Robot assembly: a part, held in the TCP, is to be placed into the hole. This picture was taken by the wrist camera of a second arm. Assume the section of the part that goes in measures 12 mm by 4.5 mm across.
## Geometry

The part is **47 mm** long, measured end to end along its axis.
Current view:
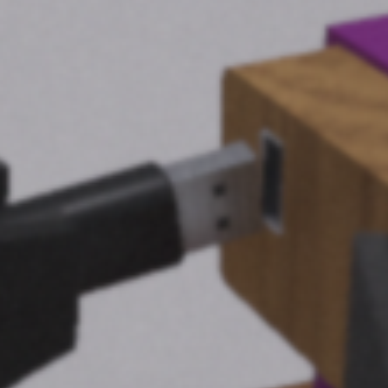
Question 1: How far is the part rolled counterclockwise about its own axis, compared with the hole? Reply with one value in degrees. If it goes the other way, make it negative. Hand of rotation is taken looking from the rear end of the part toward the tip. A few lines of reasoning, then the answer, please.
Across its tip, its midline runs from (250, 148) to (259, 222)
Matched to the hole, that would run from (249, 146) to (260, 224)
So it's rolled about 5° clockwise
Answer: -5
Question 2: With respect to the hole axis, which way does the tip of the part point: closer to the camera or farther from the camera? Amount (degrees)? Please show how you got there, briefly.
If it were straight, the part would be seen about 64° from end-on
It's seen about 75° from end-on
Its rear end leans 75 - 64 = 11° farther from the camera, so its tip points closer to the camera
Answer: 11 degrees closer
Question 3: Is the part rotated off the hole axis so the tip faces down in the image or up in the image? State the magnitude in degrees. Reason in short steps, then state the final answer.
Tip at (254, 185)
20 mm back along its center line: (112, 229)
If it were straight, that would be at (117, 215)
The difference has a component of 12.3 px down in the image
At about 7.82 px/mm, that's 12.3 / 7.82 = 1.6 mm
Its rear end leans asin(1.6 / 20) = 5° that way, so its tip points up in the image
Answer: 5 degrees up
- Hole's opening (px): (271, 181)
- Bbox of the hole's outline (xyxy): [262, 132, 281, 230]
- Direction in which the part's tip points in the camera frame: [0.94, -0.26, 0.21]
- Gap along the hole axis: 2.6 mm
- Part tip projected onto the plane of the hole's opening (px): (271, 182)
